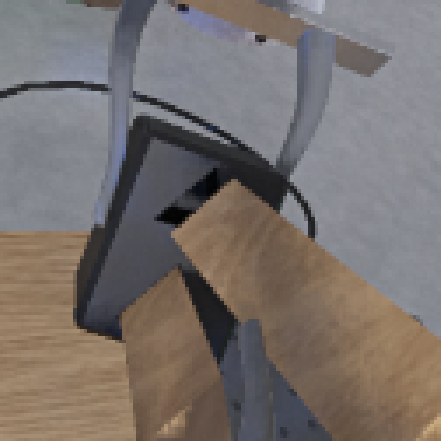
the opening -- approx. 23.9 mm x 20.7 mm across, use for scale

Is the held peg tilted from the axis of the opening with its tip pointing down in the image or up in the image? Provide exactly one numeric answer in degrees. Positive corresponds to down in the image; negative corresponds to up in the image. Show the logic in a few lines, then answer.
Tip at [216, 222]
50 mm back along its center line: [290, 296]
If it were straight, that would be at [257, 282]
The difference has a component of 17.0 px down in the image
At about 4.62 px/mm, that's 17.0 / 4.62 = 3.7 mm
Its tail end leans asin(3.7 / 50) = 4° that way, so its tip points up in the image
So: -4
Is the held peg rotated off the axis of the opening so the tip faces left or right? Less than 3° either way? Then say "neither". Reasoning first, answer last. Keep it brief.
Tip at [216, 222]
50 mm back along its center line: [290, 296]
If it were straight, that would be at [257, 282]
The difference has a component of 34.6 px right
At about 4.65 px/mm, that's 34.6 / 4.65 = 7.4 mm
Its tail end leans asin(7.4 / 50) = 9° that way, so its tip points left
So: left
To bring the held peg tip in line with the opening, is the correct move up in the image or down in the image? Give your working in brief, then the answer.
Tip at [216, 222], opening at [200, 209]
Gap along the axis ≈ 25.0 mm
Pushed straight in, it lands at [202, 202]
Its miss has a component of 7.6 px up in the image
Scale that way ≈ 3.27 px/mm
Offset = 7.6 / 3.27 = 2.3 mm
So: down
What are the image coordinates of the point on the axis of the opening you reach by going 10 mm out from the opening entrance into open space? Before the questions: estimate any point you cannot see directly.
[205, 217]
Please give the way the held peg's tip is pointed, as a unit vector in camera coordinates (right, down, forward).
[-0.30, -0.17, 0.94]
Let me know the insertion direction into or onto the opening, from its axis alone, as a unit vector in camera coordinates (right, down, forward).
[-0.16, -0.10, 0.98]
